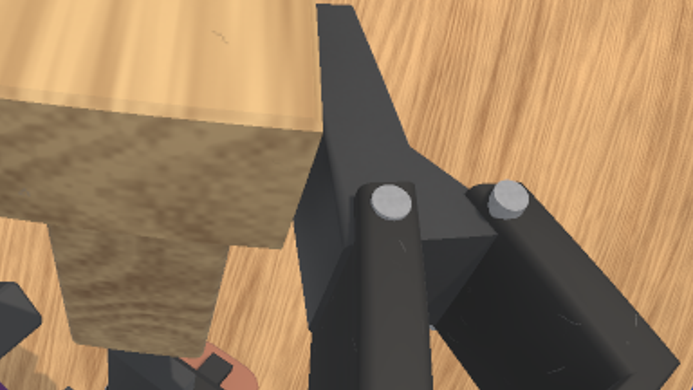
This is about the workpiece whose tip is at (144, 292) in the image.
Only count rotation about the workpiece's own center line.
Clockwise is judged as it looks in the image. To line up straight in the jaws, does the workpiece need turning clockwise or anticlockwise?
anticlockwise
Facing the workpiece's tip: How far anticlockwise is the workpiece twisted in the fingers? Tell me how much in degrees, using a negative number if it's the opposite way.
6
